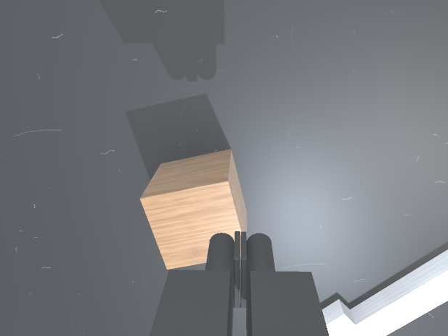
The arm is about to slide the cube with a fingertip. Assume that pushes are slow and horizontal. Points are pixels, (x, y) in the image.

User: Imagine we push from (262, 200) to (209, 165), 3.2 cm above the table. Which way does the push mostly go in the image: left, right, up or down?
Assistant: left

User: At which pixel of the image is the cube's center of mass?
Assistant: (200, 205)

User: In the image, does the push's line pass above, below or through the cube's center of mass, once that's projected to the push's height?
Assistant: Above it

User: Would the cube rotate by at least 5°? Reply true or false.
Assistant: true
